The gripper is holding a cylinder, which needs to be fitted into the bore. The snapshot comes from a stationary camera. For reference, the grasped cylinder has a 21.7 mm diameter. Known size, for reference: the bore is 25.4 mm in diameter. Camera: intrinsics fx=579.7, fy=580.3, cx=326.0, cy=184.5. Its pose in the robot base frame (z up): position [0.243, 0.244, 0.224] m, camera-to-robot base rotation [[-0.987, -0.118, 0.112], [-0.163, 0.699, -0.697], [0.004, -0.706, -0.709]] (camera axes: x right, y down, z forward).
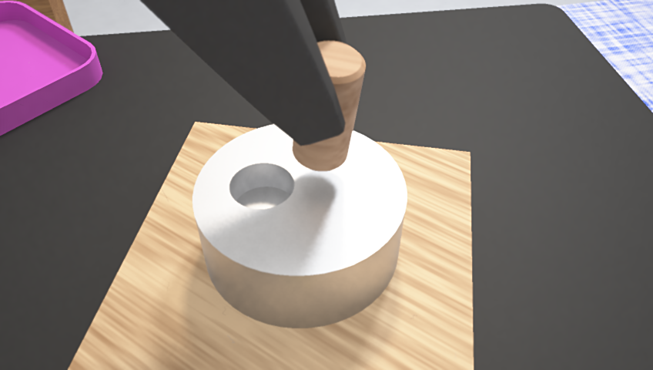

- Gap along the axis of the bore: 9.9 mm
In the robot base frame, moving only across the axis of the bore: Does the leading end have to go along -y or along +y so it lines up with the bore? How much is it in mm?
+y, 11.0 mm
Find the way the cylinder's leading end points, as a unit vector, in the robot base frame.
[0.12, -0.06, -0.99]
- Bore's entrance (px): (261, 184)
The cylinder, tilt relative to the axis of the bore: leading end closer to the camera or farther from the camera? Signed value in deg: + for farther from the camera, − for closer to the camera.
+5
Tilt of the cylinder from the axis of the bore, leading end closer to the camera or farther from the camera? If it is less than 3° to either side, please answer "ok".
Farther
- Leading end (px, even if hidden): (319, 153)
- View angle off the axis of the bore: 45°
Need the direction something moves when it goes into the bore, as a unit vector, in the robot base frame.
[0.00, 0.00, -1.00]
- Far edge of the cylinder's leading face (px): (318, 135)
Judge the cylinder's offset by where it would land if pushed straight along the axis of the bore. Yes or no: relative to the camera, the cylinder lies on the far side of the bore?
Yes
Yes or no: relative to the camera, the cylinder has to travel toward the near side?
Yes
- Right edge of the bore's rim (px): (294, 183)
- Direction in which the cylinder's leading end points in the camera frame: [-0.11, 0.64, 0.76]
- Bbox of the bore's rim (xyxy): [229, 162, 294, 208]
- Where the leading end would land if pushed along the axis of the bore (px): (319, 171)
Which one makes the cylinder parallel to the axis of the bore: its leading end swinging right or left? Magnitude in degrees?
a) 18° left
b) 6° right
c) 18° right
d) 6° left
b
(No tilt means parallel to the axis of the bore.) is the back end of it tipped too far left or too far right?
right
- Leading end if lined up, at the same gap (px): (259, 166)
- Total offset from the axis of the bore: 23.6 mm
